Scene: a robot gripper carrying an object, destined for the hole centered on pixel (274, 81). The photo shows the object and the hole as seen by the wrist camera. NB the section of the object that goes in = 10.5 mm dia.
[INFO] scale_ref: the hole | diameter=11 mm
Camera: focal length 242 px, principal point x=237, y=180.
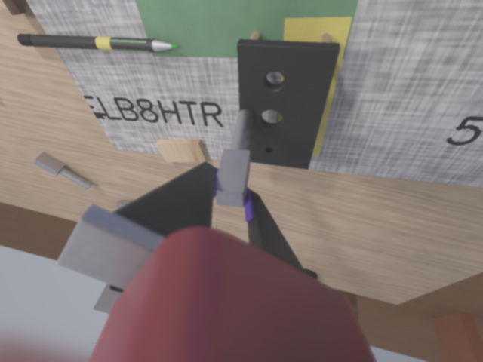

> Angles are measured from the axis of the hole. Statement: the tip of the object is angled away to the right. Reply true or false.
false
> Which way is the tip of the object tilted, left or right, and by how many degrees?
Left, 5 degrees
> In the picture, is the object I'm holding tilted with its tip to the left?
Yes
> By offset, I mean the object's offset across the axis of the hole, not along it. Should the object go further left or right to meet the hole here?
right
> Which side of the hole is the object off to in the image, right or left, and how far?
Left, 10.8 mm
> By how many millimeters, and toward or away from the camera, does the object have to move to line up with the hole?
27.2 mm toward the camera.
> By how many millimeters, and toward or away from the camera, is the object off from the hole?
27.2 mm away from the camera.
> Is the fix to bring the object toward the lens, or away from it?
Toward the lens, 27.2 mm.
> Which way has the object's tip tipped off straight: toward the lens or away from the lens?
Toward the lens, by 2°.
